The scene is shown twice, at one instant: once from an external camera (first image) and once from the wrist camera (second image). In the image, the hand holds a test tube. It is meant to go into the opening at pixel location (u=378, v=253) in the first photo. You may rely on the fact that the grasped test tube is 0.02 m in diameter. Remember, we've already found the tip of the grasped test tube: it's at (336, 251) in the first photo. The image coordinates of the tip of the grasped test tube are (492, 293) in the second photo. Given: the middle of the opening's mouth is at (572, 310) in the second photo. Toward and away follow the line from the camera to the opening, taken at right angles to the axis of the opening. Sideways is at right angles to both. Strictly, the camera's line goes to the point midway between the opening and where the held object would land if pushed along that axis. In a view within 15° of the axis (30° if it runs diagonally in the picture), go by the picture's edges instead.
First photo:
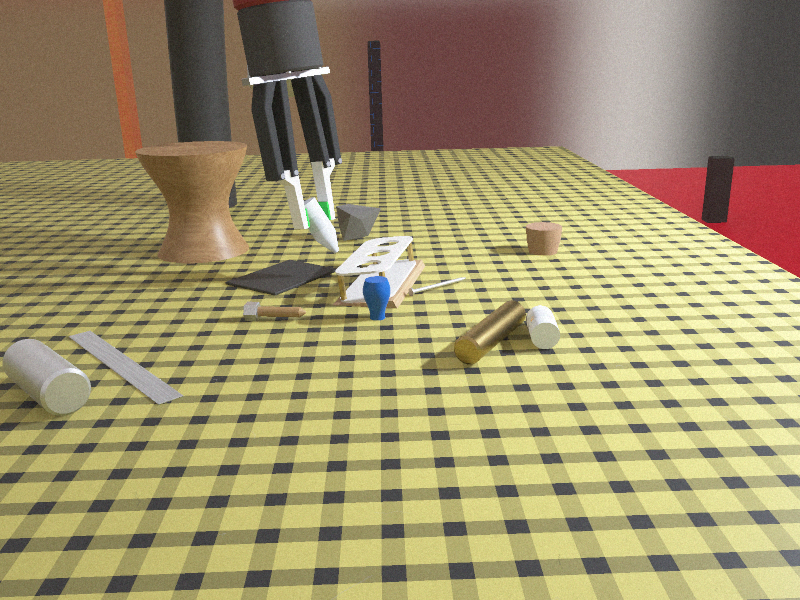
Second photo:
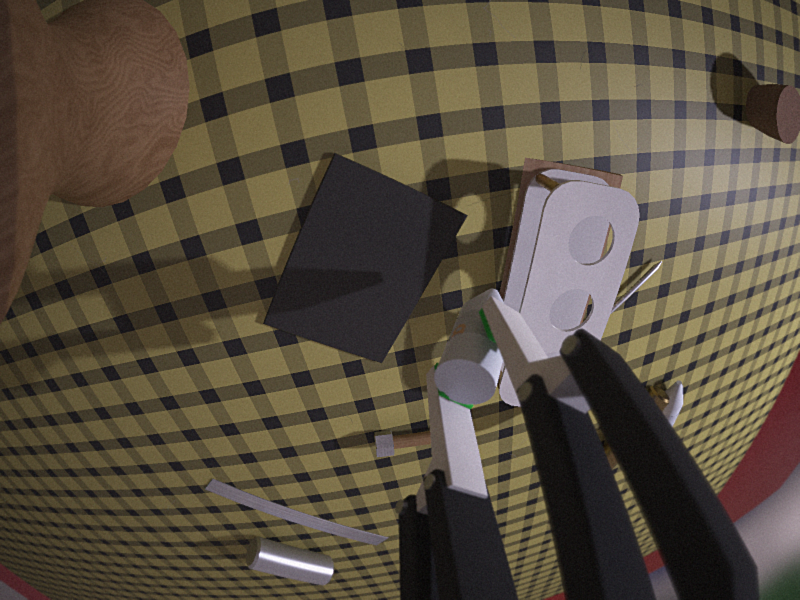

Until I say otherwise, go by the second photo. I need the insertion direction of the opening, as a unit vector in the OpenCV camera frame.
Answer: [-0.03, -0.48, 0.88]
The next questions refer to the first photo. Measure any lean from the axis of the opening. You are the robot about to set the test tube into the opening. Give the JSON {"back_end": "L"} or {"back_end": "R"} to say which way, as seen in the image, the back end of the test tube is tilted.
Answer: {"back_end": "L"}
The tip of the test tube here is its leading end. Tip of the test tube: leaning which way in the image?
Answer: Right
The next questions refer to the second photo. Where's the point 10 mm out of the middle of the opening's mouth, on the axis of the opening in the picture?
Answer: (580, 322)
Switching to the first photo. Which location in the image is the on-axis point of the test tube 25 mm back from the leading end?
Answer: (321, 228)
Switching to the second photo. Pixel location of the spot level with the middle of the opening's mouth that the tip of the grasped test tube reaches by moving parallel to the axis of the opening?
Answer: (491, 290)
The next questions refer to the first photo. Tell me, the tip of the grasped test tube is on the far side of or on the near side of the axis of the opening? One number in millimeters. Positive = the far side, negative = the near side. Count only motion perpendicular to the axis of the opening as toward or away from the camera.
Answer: 20
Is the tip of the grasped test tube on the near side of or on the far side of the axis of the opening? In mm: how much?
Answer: 20 mm to the far side
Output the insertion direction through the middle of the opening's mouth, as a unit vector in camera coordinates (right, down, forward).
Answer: [0.14, 0.94, 0.30]
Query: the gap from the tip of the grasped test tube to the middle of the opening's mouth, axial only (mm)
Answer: 3
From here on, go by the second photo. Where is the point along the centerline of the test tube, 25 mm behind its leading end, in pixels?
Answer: (481, 330)
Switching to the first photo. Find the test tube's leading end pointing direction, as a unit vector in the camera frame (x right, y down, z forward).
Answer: [0.51, 0.80, 0.32]
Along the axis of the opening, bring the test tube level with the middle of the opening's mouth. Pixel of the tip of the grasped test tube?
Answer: (337, 254)
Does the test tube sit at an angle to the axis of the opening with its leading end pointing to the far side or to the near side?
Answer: far side
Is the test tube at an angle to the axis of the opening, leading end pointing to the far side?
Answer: yes
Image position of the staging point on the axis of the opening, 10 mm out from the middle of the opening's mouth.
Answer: (376, 242)
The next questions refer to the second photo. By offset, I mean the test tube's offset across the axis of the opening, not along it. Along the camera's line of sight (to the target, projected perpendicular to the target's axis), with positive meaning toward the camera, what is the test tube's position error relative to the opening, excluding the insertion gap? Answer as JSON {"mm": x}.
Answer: {"mm": 33}
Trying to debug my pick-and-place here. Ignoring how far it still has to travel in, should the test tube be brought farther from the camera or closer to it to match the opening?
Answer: Farther
